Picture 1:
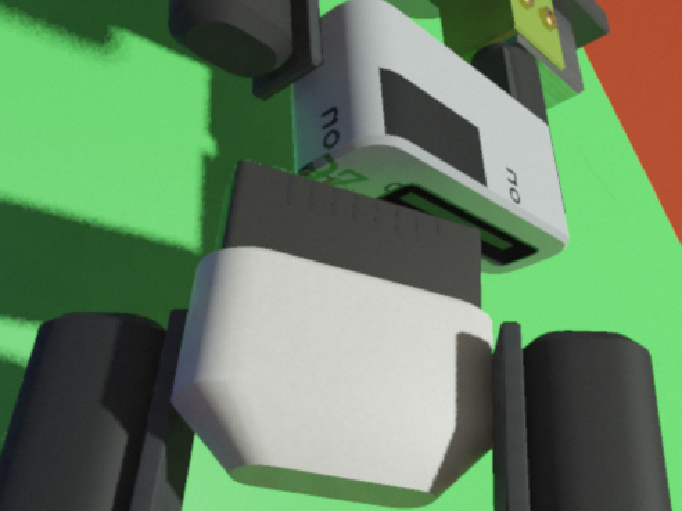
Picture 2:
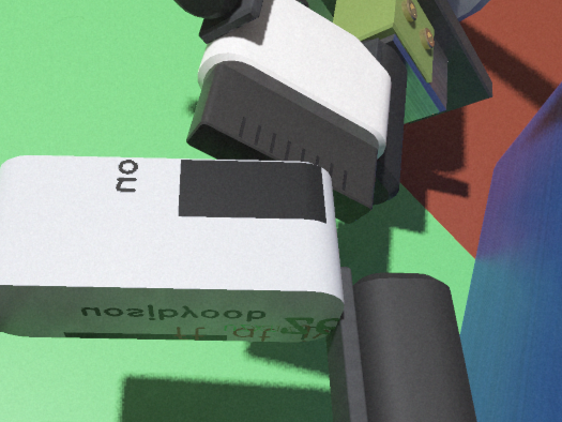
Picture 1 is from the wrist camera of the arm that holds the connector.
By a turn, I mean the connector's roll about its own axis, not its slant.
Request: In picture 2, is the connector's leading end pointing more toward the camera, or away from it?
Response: toward
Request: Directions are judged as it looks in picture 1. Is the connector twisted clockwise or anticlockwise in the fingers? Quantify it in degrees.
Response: clockwise, 23 deg
